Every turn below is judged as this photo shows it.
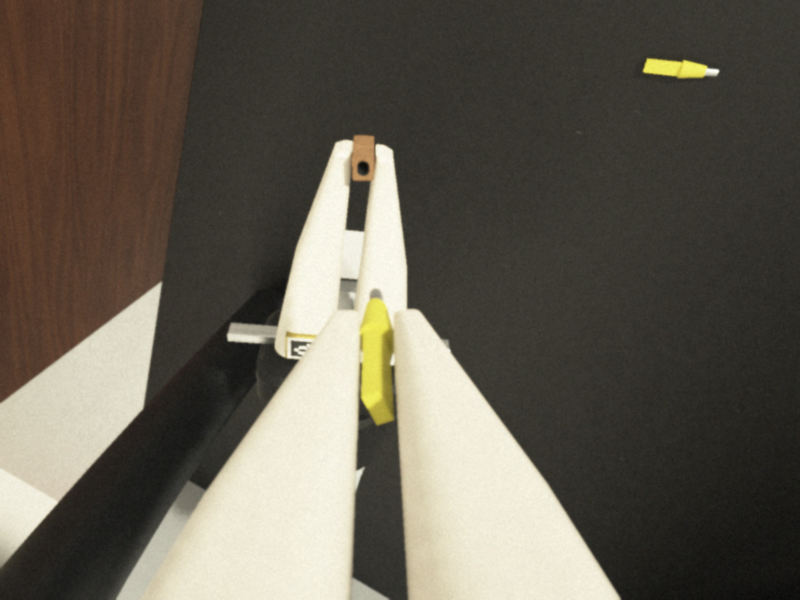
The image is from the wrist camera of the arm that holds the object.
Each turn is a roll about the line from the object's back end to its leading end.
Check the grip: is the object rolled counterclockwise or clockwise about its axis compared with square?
counterclockwise
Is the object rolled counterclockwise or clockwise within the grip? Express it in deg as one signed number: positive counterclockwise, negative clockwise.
22
